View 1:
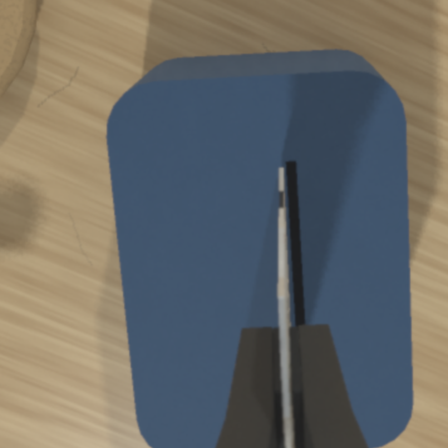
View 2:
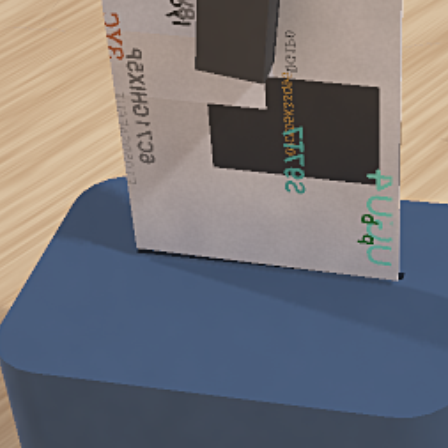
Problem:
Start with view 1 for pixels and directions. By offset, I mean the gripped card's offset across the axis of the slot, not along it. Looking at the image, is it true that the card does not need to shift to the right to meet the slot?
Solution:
No
